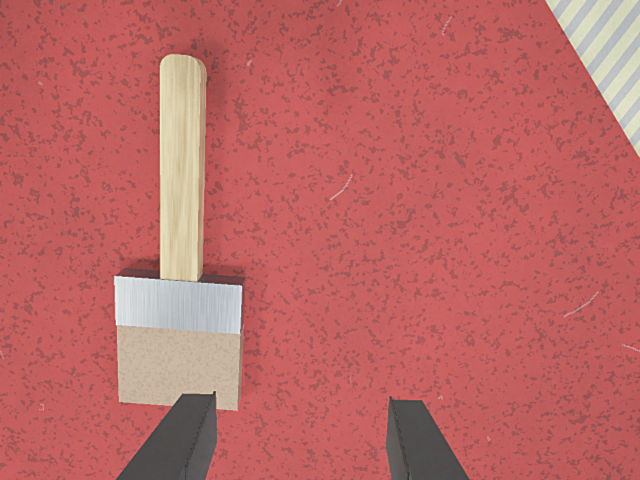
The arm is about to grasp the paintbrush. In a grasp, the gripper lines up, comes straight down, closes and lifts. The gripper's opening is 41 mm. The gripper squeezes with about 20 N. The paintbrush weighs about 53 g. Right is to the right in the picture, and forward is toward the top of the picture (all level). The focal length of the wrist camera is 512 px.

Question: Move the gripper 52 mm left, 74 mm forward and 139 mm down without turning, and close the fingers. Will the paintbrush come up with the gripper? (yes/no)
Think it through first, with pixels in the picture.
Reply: Open fingertips: (157, 99) and (245, 102)
Their height above the table: 3 mm
Way in: clear.
The fingers overlap it by 9 mm from their tips.
Width at the pads: 19 mm
Once gripped, the pads press on it about 5° from head-on.
Weight: about 53 g
Center of mass: (181, 286), 91 mm horizontally from the middle of where it's gripped
The pads can hold that.
Answer: yes

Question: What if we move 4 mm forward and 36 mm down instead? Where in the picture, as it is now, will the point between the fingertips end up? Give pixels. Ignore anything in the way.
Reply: (306, 336)

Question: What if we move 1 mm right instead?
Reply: (307, 419)

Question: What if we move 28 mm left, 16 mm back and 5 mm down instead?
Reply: (194, 459)

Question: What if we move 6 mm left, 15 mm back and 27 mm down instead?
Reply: (286, 408)
